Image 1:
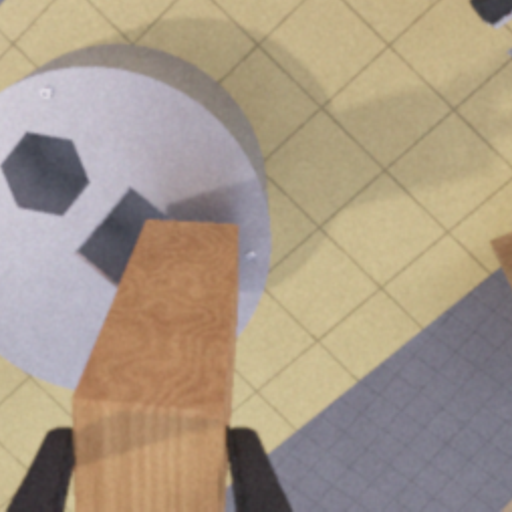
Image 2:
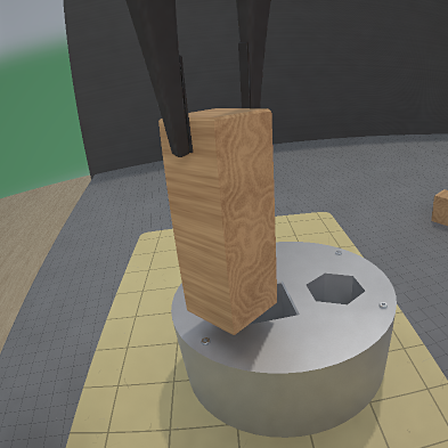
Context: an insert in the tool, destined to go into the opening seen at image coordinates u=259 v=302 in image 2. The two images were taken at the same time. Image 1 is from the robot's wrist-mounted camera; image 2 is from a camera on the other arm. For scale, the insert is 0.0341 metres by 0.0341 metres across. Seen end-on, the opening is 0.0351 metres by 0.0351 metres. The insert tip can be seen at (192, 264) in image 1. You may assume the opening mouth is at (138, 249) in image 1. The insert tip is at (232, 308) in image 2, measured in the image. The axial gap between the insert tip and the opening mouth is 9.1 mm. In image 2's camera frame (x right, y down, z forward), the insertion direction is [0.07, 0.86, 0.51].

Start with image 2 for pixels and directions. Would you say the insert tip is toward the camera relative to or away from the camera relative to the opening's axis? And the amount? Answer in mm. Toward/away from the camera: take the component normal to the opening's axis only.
Toward, 15.6 mm
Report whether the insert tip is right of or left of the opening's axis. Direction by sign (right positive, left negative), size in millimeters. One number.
-15.6
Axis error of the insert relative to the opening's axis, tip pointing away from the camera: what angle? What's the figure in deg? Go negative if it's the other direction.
0
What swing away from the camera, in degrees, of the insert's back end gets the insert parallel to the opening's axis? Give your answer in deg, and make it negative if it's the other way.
0
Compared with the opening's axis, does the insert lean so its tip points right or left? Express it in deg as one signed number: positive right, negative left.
-2
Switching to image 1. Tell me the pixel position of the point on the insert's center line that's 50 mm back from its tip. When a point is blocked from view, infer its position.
(175, 344)
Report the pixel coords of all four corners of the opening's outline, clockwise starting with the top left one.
(130, 189), (201, 246), (145, 308), (76, 253)
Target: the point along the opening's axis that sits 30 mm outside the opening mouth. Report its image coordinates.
(124, 290)
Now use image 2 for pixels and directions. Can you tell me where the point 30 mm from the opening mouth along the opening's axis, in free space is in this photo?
(255, 256)
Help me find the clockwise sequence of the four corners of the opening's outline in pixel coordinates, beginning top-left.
(226, 291), (281, 281), (297, 313), (234, 326)
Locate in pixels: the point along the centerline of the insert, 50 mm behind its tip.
(223, 220)
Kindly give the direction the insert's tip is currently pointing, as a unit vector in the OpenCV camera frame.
[0.04, 0.86, 0.50]
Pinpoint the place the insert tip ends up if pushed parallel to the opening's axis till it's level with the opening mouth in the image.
(234, 321)
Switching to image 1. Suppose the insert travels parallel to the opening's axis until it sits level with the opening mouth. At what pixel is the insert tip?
(194, 252)
